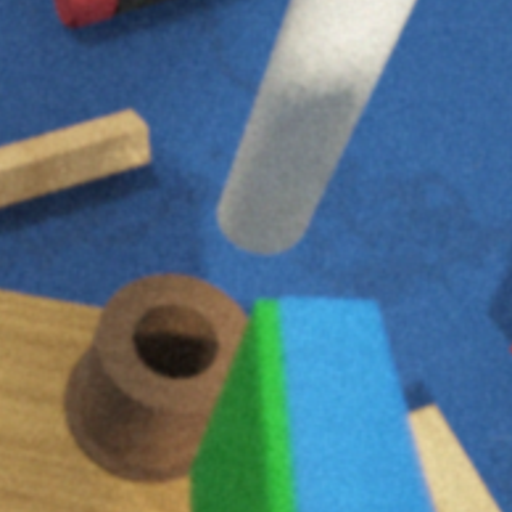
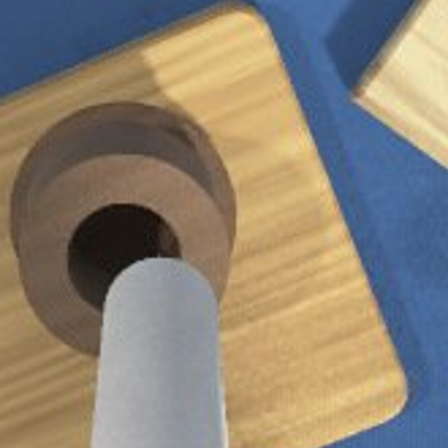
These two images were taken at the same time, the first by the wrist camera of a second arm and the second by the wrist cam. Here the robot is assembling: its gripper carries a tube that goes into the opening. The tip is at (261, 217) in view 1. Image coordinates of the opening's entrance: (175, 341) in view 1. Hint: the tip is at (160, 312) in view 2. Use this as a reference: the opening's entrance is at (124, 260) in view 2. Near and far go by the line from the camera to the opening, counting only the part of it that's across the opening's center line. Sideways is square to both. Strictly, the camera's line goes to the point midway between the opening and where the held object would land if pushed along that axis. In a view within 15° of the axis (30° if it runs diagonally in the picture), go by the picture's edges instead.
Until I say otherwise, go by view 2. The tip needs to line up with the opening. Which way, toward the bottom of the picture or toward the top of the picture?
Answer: Down
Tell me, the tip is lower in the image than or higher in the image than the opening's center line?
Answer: Higher
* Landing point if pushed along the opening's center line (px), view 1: (203, 340)
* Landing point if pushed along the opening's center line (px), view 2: (154, 237)
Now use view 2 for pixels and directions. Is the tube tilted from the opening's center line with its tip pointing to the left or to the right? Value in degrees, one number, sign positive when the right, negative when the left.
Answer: +2
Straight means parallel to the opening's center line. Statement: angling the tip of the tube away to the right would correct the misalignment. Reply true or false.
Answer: false
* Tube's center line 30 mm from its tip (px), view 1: (334, 40)
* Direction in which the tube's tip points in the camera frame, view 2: [0.00, -0.44, 0.90]
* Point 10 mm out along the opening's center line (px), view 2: (125, 283)
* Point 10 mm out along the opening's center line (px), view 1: (191, 304)
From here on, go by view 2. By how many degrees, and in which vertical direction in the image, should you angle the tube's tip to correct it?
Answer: 2° down
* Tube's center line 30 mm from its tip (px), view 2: (159, 424)
